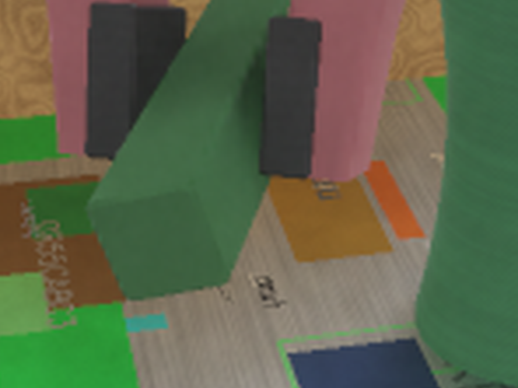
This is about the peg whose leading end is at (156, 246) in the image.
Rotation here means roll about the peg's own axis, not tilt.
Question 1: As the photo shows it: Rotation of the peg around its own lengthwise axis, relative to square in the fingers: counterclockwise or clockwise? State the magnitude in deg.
17° counterclockwise

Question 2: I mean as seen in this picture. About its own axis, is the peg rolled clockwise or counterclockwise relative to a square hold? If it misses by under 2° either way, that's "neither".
counterclockwise

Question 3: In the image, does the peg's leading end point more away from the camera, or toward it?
toward

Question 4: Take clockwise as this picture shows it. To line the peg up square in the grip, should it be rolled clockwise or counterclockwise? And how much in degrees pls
17° clockwise
